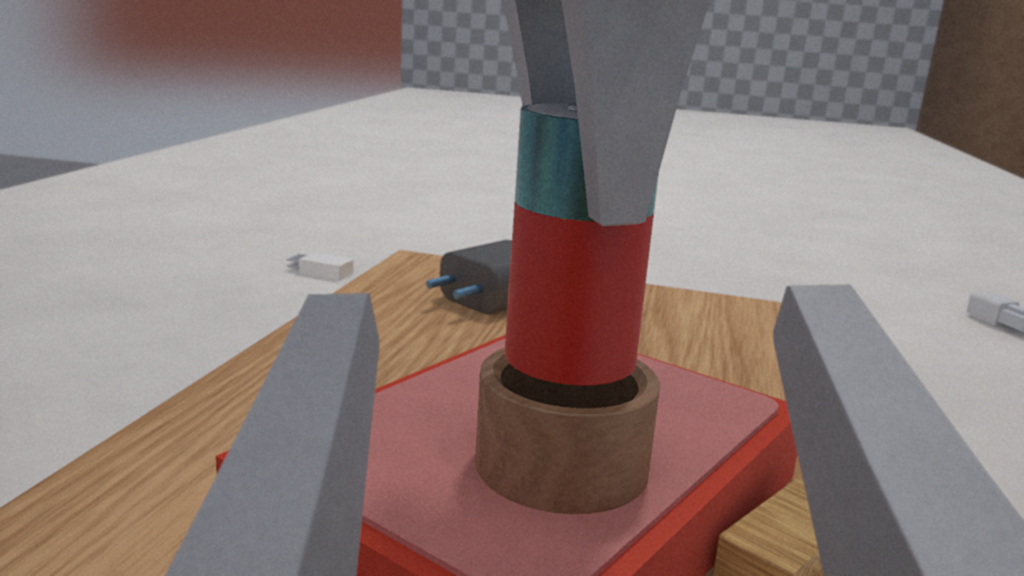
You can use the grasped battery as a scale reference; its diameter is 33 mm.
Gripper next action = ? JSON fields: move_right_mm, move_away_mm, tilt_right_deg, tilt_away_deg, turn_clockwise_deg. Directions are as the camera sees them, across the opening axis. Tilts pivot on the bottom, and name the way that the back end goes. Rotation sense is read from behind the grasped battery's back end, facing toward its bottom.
{"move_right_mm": 0.3, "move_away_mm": 0.2, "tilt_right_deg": 0, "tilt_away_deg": 0, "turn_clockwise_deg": 0}
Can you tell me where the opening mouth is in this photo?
x=569, y=373
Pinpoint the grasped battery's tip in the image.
x=570, y=358
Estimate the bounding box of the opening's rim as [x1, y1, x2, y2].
[500, 346, 639, 404]
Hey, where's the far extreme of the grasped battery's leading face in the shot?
x=572, y=334
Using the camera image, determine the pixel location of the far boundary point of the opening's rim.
x=572, y=347
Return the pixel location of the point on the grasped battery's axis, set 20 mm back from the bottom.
x=576, y=282
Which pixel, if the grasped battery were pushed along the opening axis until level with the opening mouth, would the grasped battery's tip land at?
x=568, y=373
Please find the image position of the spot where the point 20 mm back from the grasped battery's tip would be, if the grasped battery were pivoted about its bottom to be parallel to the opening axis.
x=576, y=282
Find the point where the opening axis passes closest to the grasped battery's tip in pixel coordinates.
x=571, y=358
